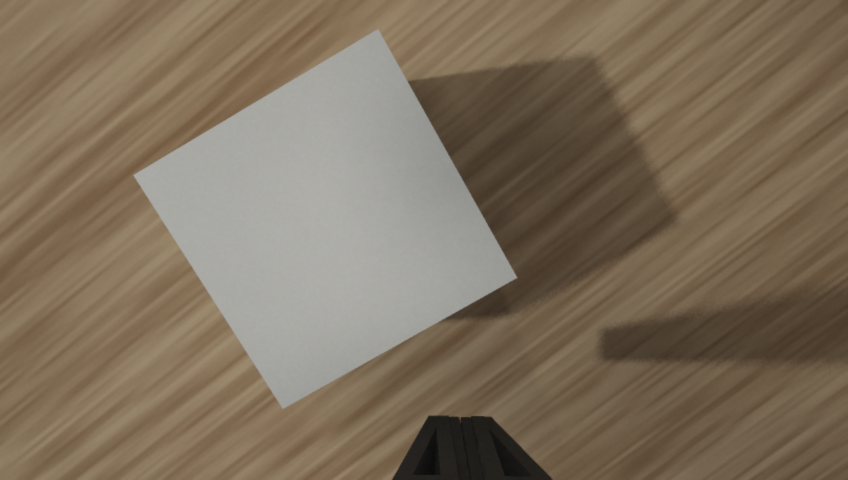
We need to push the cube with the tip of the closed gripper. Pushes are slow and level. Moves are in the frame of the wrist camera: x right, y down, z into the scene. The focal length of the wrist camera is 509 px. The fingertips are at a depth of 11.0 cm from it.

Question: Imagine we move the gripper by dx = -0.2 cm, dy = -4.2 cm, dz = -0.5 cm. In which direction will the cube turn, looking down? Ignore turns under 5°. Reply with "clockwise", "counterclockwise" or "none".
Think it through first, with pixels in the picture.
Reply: The push goes from [459, 437] to [450, 241].
In the picture, it goes mostly up.
The center of mass is at [347, 216]. Projected to the push's height, it's at [332, 225].
The push's line passes right of the center of mass.
Pushing up, right of the center of mass, turns it counterclockwise.
Answer: counterclockwise
